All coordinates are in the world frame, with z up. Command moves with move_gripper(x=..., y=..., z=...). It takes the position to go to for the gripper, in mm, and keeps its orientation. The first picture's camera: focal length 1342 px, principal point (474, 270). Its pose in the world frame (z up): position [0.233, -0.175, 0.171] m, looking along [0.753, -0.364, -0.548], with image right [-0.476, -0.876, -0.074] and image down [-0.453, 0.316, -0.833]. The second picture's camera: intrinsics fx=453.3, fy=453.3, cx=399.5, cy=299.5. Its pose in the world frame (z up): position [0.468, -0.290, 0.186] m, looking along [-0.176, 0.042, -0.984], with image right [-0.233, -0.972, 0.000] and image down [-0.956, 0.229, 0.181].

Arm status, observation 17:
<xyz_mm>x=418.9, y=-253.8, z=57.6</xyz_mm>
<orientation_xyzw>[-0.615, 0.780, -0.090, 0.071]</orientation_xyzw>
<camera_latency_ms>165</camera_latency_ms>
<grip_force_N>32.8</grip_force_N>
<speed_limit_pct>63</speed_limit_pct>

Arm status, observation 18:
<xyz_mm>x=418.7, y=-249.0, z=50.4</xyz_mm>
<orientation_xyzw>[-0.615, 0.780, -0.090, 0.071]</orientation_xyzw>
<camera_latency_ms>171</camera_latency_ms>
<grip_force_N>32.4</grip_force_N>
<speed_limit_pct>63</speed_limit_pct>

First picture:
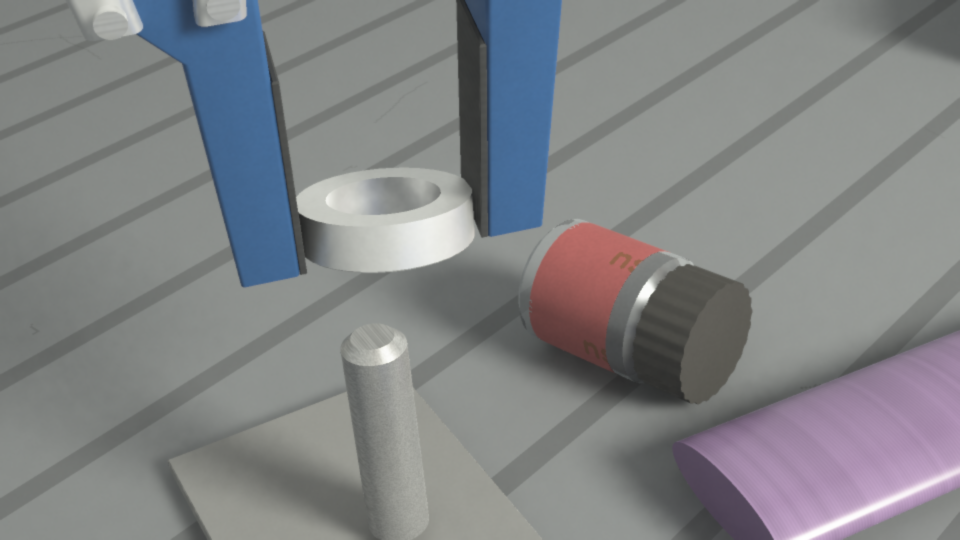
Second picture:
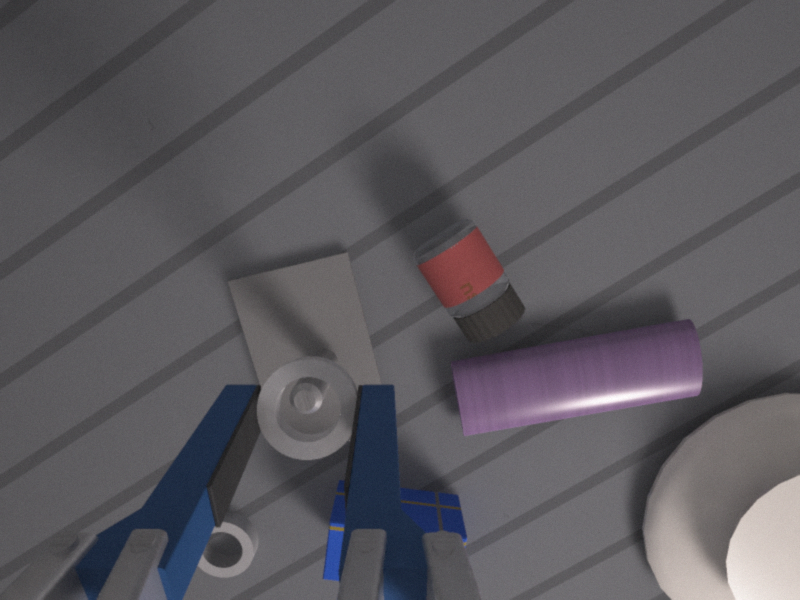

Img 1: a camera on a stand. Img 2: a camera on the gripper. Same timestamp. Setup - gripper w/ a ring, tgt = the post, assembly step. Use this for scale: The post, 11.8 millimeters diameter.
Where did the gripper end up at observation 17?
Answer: x=418.9, y=-253.8, z=57.6
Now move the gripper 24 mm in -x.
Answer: move_gripper(x=394.7, y=-249.0, z=50.4)
